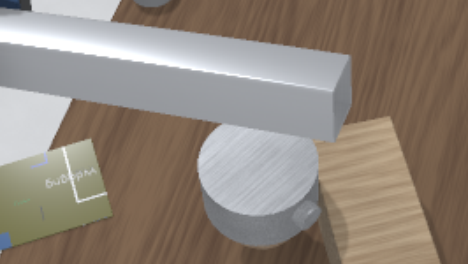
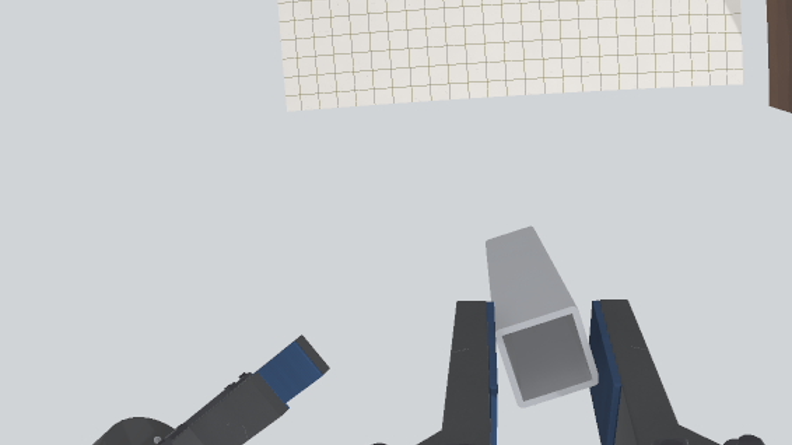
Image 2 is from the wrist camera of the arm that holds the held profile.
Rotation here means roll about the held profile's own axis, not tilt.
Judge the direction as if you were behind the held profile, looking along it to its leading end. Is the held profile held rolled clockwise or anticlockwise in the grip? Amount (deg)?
18 degrees anticlockwise
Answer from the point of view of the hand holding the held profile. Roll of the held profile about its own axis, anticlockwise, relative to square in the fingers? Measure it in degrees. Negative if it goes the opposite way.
18
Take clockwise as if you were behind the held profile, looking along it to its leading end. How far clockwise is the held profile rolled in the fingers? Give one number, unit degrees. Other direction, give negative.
-18
